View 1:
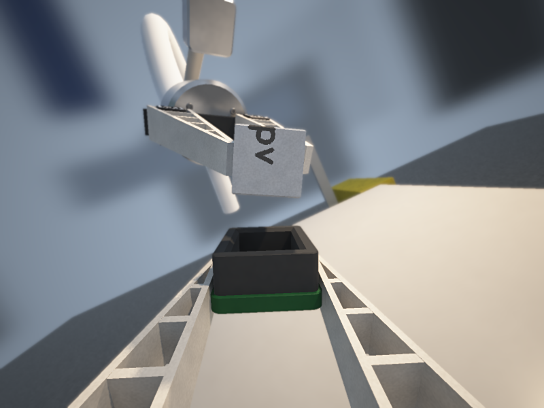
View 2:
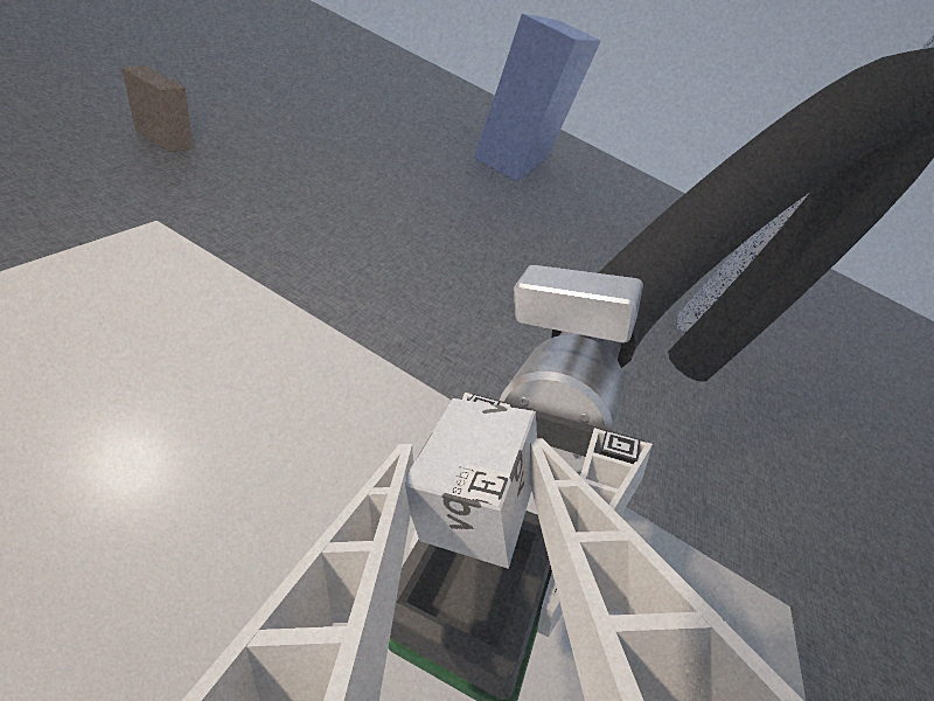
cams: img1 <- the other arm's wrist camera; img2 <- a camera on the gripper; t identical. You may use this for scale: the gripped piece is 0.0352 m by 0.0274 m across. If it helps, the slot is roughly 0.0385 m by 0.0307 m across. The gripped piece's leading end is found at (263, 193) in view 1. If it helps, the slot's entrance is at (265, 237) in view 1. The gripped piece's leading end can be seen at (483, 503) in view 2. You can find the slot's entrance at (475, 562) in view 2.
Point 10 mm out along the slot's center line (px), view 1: (264, 217)
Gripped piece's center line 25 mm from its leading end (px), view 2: (473, 448)
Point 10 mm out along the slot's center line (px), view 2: (474, 546)
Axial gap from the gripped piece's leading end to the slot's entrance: 22.7 mm
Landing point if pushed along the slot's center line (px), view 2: (483, 543)
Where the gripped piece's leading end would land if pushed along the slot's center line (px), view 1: (265, 241)
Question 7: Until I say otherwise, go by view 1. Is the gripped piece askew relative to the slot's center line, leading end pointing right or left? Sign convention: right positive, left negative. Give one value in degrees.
-5
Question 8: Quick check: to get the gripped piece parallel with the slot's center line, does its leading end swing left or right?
Right
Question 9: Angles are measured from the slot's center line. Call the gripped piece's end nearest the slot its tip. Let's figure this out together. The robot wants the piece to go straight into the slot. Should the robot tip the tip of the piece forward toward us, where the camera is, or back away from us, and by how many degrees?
Back away from us, 2 degrees.
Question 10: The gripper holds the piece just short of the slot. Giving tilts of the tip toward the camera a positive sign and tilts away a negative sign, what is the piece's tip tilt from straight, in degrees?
+2°
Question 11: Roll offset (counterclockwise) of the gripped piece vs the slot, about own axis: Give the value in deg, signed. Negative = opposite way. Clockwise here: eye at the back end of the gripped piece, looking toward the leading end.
3
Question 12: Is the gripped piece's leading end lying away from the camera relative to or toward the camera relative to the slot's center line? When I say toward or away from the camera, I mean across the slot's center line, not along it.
Toward
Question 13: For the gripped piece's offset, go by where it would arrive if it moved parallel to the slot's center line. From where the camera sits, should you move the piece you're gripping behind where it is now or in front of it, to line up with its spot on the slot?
Behind
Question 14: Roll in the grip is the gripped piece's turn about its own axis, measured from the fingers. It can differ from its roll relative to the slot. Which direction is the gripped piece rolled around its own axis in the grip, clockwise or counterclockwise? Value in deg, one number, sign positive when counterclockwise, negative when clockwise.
-23
